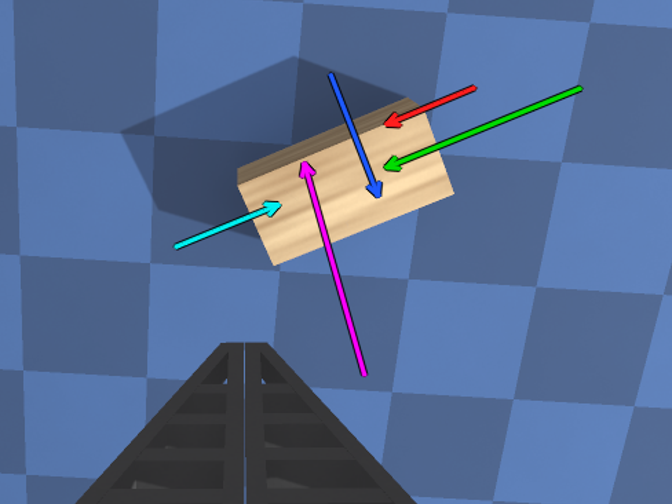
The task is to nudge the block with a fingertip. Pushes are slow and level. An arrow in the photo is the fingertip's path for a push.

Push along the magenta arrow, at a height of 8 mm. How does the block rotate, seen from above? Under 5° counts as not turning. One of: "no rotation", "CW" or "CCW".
CW
